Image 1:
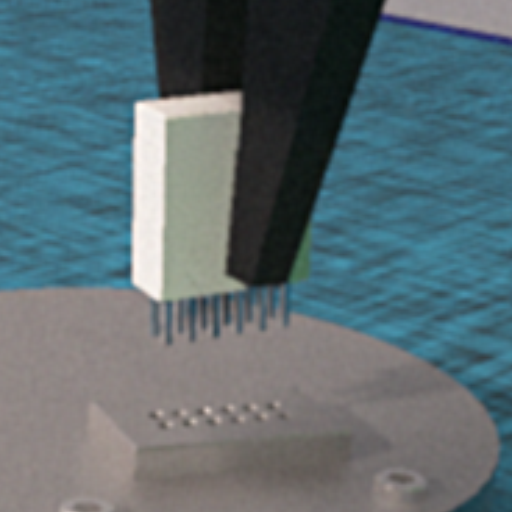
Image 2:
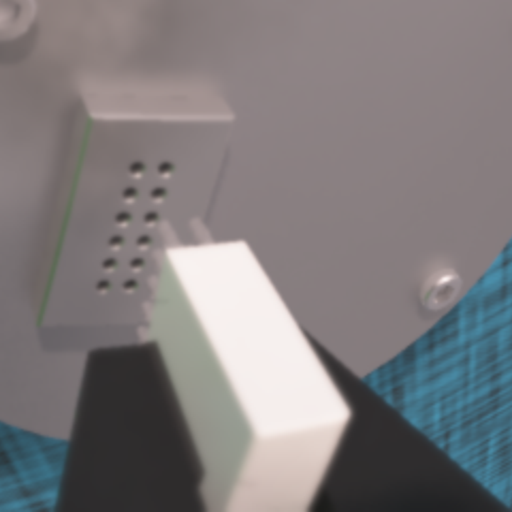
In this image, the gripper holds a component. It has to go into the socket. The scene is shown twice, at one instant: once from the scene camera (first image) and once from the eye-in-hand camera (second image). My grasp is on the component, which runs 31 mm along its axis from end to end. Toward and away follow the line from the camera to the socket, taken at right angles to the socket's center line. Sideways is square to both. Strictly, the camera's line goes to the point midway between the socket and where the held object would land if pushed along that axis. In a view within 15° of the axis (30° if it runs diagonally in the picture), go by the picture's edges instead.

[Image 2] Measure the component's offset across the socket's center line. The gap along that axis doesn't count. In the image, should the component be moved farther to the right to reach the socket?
No
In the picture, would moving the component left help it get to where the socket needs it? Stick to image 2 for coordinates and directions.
Yes
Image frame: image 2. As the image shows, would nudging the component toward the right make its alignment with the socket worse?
Yes
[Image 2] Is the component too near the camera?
Yes
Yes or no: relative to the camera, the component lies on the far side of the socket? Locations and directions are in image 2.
No
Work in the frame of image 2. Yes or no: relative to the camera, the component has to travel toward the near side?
No
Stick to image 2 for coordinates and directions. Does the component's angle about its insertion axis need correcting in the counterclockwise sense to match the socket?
No.
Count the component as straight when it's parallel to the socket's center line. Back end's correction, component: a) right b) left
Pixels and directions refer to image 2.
b
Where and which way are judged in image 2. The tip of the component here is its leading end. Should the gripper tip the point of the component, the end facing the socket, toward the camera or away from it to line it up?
Toward the camera
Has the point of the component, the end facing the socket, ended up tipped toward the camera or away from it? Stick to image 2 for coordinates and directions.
Away from it
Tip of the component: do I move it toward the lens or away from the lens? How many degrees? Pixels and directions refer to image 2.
Toward the lens, 3°
